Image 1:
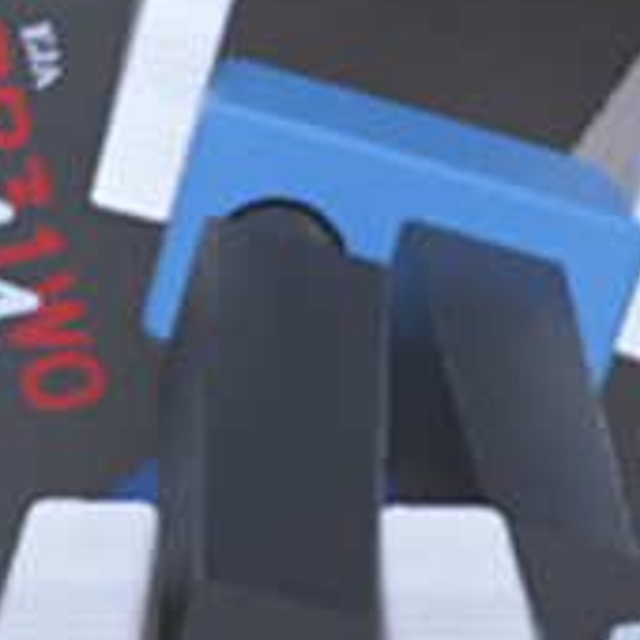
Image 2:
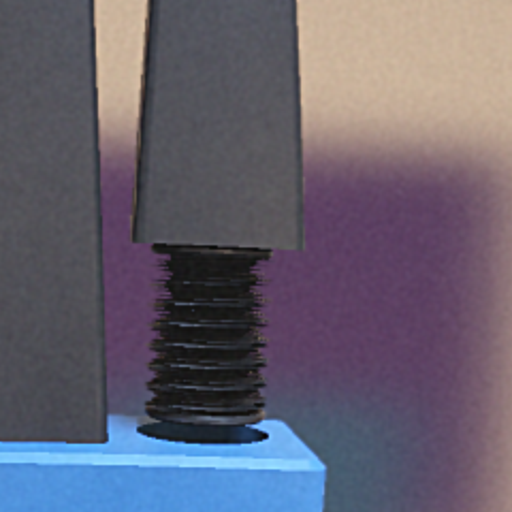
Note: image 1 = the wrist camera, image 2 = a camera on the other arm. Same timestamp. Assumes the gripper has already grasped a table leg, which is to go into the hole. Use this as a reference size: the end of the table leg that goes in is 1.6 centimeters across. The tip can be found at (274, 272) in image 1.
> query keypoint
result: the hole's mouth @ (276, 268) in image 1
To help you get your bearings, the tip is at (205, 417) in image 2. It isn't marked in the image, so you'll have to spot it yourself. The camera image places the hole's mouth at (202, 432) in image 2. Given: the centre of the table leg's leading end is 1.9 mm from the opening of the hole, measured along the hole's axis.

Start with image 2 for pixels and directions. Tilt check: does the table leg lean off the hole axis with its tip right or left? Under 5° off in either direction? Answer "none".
none
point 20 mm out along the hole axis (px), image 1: (275, 319)
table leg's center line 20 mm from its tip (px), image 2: (211, 260)
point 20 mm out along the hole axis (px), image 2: (208, 275)
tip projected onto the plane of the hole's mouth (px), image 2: (204, 432)
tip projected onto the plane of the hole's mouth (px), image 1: (274, 267)
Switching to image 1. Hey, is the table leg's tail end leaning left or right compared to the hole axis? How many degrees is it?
0°
